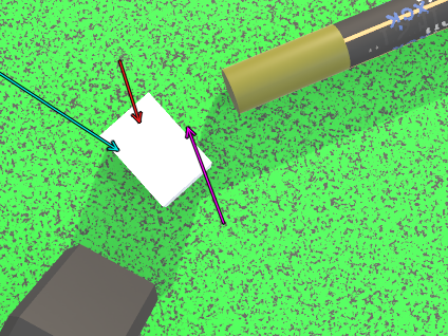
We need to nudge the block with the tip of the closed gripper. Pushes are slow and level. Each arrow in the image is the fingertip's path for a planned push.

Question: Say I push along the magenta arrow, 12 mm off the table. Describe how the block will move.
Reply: It slides, and turns counterclockwise by about 55° (seen from above).
